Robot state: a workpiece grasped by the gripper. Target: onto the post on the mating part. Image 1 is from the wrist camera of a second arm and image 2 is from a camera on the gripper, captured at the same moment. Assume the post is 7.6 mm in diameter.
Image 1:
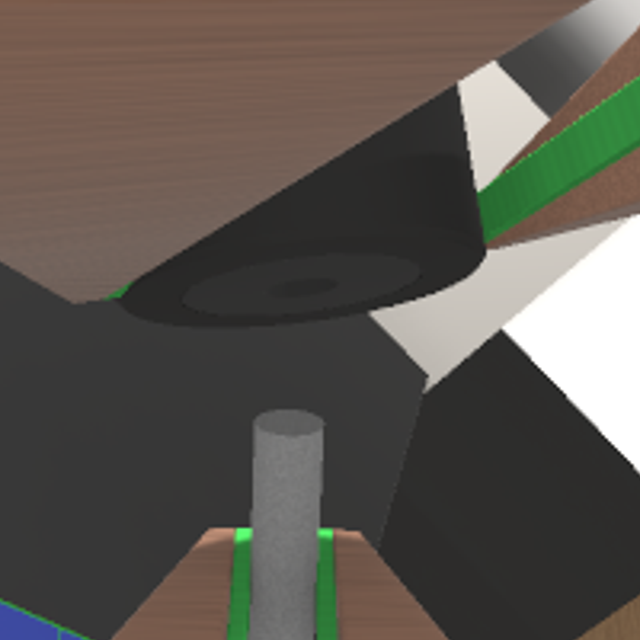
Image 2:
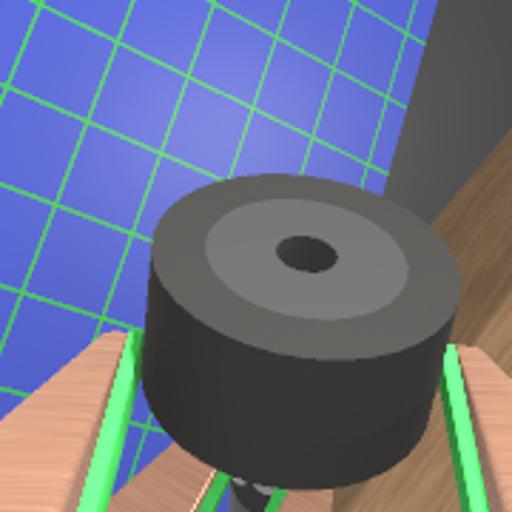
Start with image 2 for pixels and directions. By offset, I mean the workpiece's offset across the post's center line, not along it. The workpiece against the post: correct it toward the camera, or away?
away
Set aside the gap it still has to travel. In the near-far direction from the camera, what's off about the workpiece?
It's too near the camera.
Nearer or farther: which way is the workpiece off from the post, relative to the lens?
Nearer
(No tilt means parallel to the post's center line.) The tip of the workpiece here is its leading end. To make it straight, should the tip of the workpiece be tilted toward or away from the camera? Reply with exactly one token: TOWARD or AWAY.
AWAY
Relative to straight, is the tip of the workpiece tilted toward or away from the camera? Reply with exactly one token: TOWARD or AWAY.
TOWARD
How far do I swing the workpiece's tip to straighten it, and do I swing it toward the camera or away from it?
30°, away from the camera
